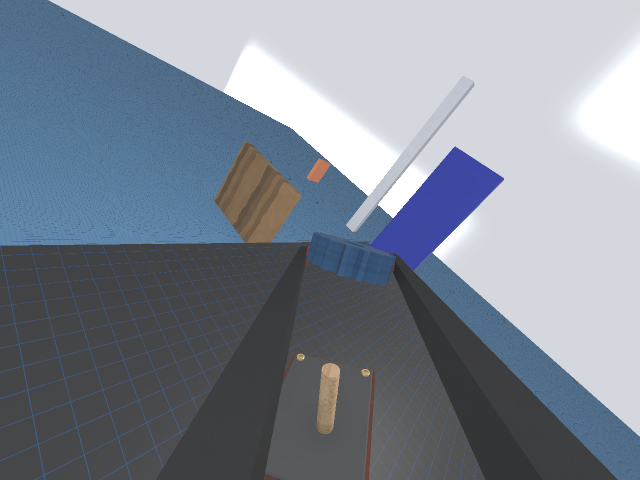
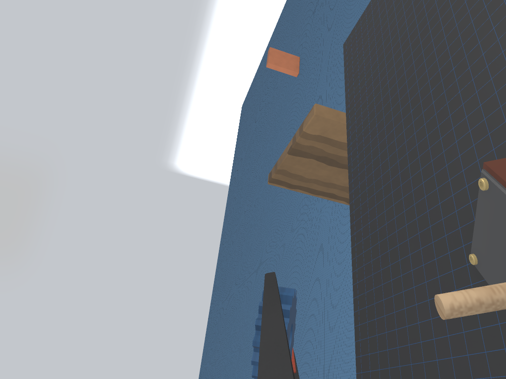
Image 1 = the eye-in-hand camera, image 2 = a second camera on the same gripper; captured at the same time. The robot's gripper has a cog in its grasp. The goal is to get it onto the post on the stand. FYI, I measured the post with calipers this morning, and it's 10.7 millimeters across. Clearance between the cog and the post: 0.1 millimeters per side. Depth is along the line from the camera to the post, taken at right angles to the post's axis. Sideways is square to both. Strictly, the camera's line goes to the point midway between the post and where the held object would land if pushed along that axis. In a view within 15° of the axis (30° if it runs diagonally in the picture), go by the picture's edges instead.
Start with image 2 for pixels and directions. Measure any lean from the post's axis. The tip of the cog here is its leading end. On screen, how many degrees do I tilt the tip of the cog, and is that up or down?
18°, up
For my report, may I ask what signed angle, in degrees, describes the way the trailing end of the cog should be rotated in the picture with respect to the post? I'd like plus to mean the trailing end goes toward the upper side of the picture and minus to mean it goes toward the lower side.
-18°
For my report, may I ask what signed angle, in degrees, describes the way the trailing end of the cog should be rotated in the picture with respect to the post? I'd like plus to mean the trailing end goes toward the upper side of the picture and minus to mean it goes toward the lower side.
-18°
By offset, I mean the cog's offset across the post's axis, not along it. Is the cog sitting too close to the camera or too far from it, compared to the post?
Too close
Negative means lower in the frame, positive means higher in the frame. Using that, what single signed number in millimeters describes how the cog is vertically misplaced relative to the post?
-1.3 mm
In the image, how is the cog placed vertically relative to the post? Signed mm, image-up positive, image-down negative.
-1.3 mm
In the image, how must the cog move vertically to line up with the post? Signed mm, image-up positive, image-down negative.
+1.3 mm
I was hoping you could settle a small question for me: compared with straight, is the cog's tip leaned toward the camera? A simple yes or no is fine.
Yes
